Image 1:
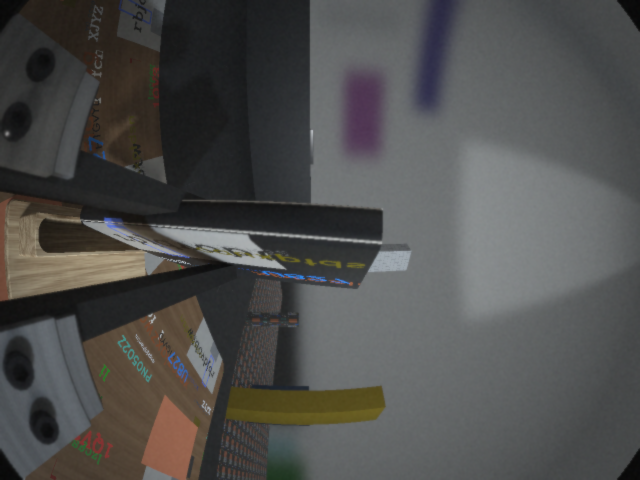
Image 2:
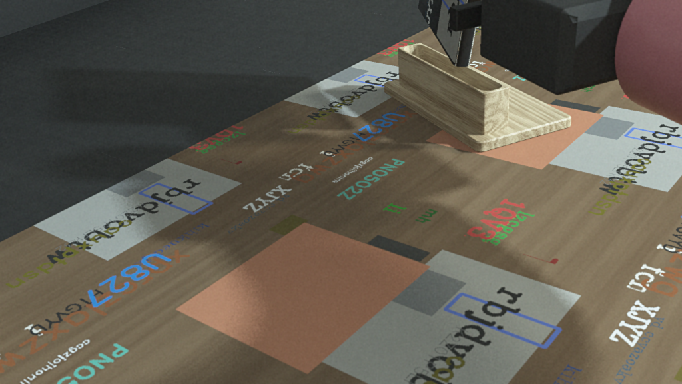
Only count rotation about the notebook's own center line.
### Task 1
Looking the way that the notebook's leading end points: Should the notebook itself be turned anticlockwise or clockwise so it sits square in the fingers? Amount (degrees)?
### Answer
16.7° anticlockwise

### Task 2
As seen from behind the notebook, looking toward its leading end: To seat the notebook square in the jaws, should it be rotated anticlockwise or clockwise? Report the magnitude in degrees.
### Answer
16.7° anticlockwise
